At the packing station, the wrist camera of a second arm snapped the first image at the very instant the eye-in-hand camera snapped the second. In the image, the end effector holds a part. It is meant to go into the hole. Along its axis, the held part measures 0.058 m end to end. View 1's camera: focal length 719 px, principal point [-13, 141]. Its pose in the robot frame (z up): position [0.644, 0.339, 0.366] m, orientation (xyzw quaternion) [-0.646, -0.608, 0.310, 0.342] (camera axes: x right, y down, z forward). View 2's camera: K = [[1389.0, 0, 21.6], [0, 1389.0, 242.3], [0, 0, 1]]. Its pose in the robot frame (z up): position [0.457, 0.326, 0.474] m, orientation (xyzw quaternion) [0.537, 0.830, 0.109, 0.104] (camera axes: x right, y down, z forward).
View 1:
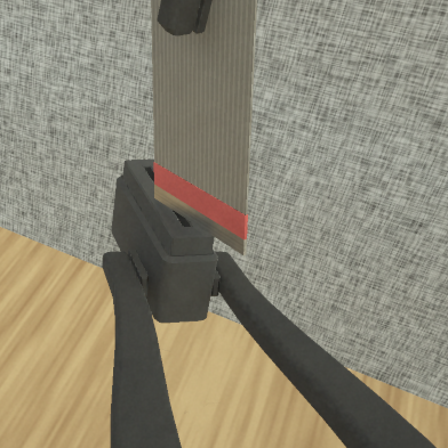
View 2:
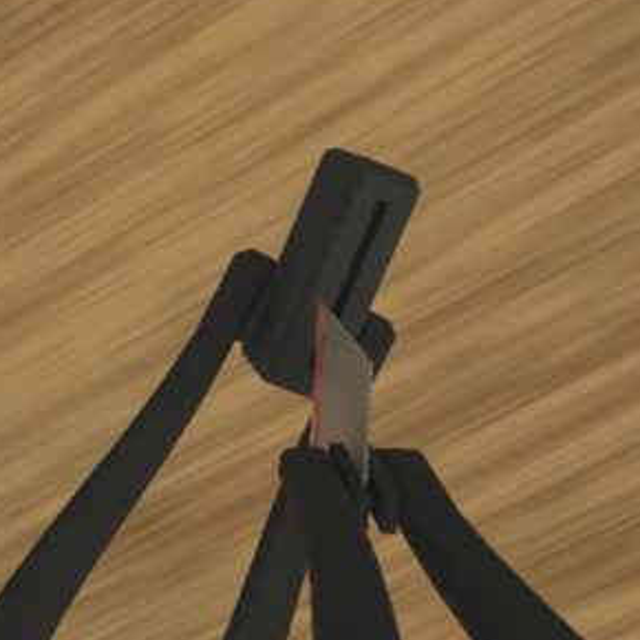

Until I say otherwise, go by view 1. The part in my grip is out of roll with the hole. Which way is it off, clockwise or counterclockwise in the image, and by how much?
Counterclockwise, by 20.1°.

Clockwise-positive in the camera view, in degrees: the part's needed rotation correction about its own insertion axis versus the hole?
20.1°

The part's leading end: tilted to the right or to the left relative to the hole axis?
Right

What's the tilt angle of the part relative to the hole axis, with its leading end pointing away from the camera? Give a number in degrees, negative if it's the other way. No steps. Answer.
3.2

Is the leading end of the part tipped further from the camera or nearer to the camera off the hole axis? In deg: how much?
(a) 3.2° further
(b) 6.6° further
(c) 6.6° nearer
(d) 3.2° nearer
a

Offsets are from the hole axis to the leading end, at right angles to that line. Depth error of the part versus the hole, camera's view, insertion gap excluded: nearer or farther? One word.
nearer

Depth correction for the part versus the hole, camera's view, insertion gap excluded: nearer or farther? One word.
farther
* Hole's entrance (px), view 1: [165, 193]
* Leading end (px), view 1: [196, 224]
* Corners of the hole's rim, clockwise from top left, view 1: [143, 165], [150, 165], [191, 226], [183, 226]
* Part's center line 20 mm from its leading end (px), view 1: [197, 146]
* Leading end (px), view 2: [315, 386]
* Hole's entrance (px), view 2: [347, 286]
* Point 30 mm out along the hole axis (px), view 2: [400, 323]
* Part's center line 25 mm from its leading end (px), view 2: [333, 419]
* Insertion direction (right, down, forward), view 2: [-0.03, -0.15, 0.99]
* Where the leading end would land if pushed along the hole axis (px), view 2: [312, 383]
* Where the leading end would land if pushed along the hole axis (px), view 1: [195, 230]

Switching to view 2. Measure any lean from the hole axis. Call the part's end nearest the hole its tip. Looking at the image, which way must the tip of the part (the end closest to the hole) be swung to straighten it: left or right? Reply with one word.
left
